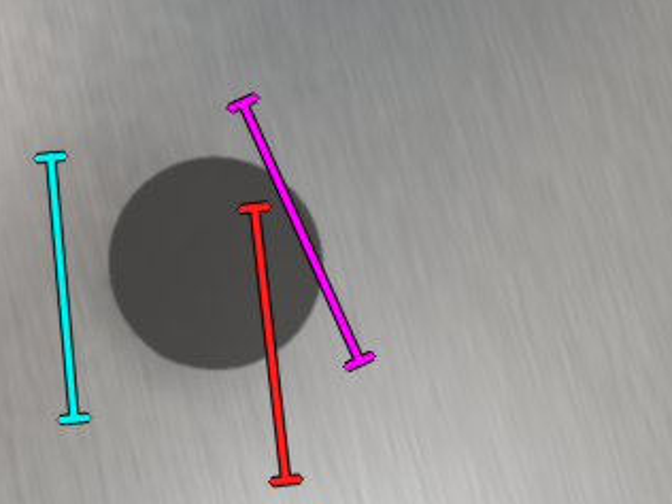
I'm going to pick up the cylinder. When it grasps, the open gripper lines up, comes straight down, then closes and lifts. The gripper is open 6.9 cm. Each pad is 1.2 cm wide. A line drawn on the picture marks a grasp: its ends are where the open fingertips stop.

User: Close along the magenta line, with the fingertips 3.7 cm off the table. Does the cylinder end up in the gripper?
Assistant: No.
